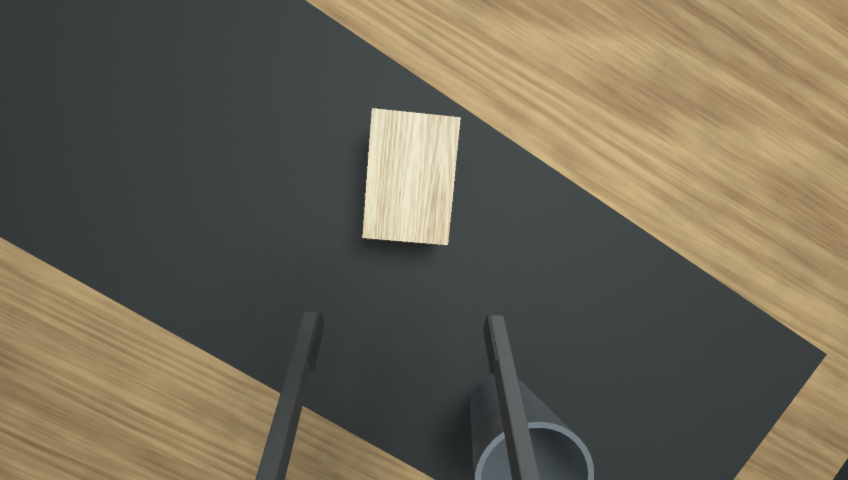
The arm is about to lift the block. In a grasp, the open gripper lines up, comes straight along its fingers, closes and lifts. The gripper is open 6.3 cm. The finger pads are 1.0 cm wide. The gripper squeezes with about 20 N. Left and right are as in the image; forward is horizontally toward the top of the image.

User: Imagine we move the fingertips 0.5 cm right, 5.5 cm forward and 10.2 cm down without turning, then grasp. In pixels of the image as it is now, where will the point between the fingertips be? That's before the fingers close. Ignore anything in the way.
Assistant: [413, 188]

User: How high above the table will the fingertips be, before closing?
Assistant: 2.9 cm

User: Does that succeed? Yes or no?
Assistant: Yes
